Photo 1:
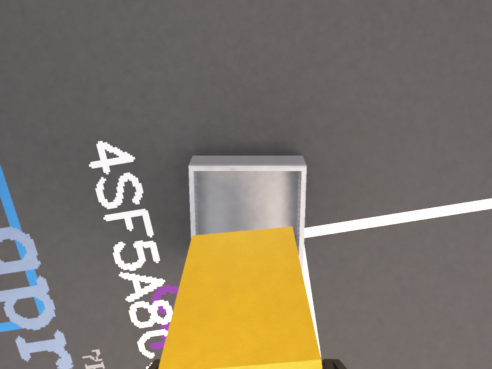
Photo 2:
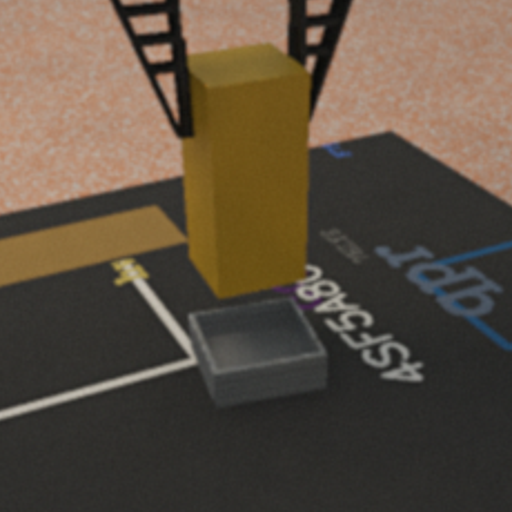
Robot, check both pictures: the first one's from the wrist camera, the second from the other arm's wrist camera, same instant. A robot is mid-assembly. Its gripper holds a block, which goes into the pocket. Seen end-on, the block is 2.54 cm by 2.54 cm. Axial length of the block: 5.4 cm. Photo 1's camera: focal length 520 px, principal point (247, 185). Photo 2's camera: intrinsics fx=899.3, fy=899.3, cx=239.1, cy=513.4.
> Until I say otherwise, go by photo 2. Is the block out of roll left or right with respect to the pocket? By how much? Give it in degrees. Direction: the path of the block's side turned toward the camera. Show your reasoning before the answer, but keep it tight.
Across its tip, its midline runs from (203, 278) to (287, 260)
Matched to the pocket, that would run from (202, 275) to (289, 262)
So it's rolled about 6° right
Answer: Right, 6 degrees
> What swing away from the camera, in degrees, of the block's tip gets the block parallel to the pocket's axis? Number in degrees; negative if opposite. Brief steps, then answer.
If it were straight, the block would be seen about 62° from end-on
It's seen about 62° from end-on
Its tail end leans 62 - 62 = 0°
Answer: 0
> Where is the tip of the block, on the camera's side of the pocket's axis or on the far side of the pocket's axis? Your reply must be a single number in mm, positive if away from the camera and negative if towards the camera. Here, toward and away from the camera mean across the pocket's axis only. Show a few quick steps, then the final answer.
Photo 2: tip at (246, 269), pocket at (255, 332)
Photo 1: tip at (247, 275), pocket at (247, 221)
Let g be the gap along the axis, d the offset away from photo 2's camera, and s the offset to the right in photo 2
s ≈ -2.2 mm
In photo 2 it looks 17.7 mm out along the axis: 0.85 g + 0.53 d = 17.7
In photo 1 it looks 14.1 mm out along the axis: 0.37 g + 0.9 d - 0.24 s = 14.1
Solving: g = 15.4 mm, d = 8.8 mm
Answer: 8.8
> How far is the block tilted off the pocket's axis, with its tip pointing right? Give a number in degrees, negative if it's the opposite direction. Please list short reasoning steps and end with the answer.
Tip at (246, 269)
50 mm back along its center line: (241, 81)
If it were straight, that would be at (241, 81)
The difference has a component of 0.0 px right
At about 4.1 px/mm, that's 0.0 / 4.1 = 0.0 mm
Its tail end leans asin(0.0 / 50) = 0° that way
Answer: 0
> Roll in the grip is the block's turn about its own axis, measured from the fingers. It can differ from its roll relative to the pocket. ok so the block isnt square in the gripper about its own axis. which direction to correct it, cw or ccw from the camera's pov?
cw
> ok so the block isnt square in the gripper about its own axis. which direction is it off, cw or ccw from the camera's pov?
ccw
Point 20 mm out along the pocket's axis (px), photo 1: (247, 251)
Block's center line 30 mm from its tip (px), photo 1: (247, 344)
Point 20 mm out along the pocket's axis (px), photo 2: (254, 269)
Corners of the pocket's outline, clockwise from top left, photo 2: (193, 315), (289, 299), (321, 351), (217, 369)
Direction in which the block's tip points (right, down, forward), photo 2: [0.03, 0.73, 0.69]
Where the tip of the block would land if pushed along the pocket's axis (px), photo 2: (247, 316)
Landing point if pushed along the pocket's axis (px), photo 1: (247, 250)
